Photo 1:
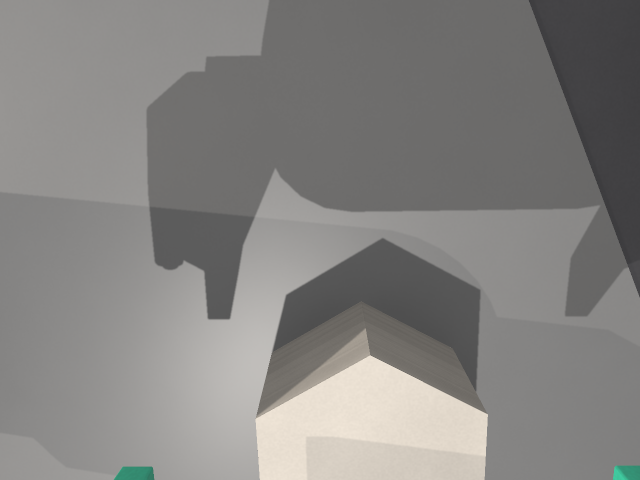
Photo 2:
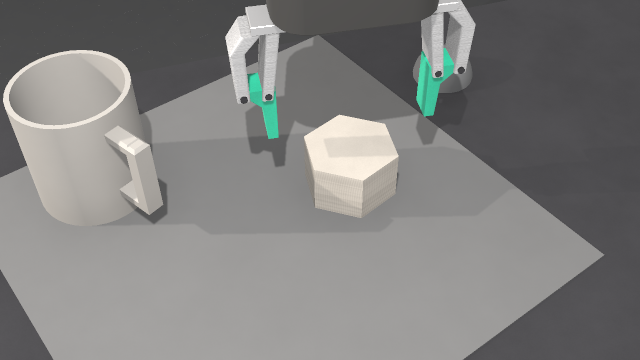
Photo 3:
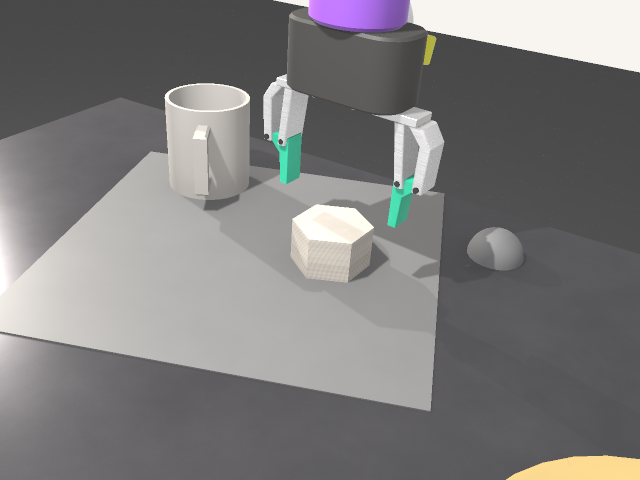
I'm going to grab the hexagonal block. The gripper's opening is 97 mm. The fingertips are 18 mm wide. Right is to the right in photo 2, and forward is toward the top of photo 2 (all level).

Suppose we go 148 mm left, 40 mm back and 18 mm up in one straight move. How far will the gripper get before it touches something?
About 79 mm
